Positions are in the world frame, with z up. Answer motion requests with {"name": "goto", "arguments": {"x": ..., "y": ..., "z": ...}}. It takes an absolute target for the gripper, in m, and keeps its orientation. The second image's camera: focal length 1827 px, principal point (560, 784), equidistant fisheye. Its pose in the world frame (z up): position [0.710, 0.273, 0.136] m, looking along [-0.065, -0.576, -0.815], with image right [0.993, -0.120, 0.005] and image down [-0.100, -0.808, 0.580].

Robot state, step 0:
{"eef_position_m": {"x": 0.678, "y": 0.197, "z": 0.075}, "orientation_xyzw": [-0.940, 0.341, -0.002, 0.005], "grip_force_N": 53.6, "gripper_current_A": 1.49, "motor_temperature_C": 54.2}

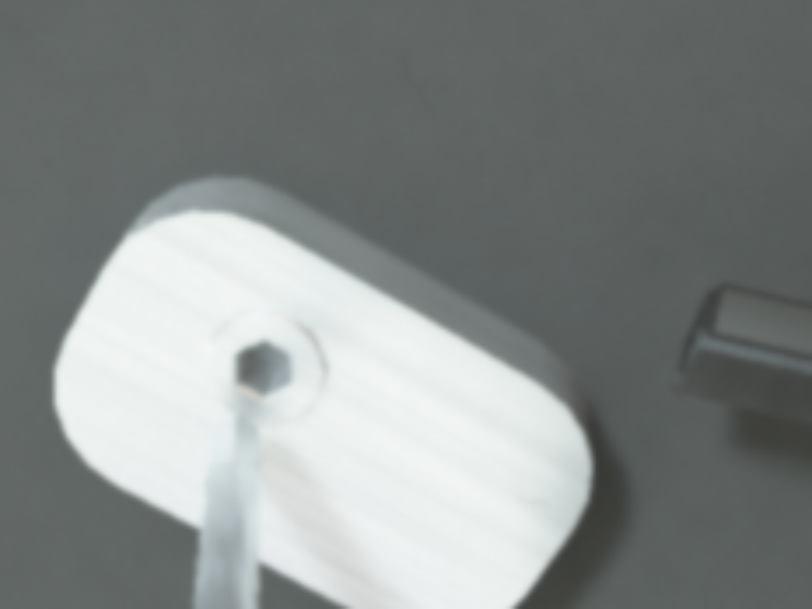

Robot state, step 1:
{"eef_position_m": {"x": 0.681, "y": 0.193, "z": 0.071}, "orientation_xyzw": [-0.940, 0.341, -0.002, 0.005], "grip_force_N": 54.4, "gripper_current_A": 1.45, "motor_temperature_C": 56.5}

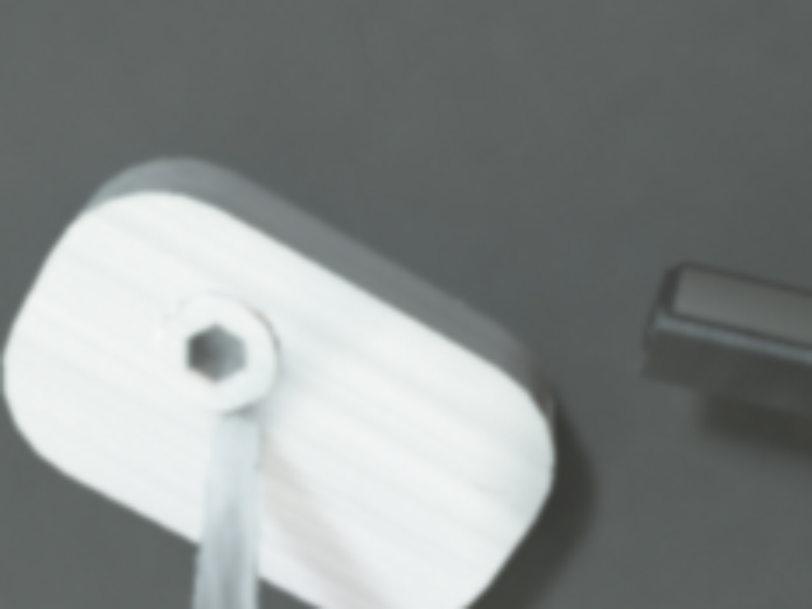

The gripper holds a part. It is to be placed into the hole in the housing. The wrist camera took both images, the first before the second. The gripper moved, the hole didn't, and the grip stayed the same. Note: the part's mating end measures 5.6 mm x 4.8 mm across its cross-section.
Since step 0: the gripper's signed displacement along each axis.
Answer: {"x": 0.003, "y": -0.004, "z": -0.004}
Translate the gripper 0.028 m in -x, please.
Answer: {"name": "goto", "arguments": {"x": 0.653, "y": 0.193, "z": 0.071}}
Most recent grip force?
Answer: 54.4 N
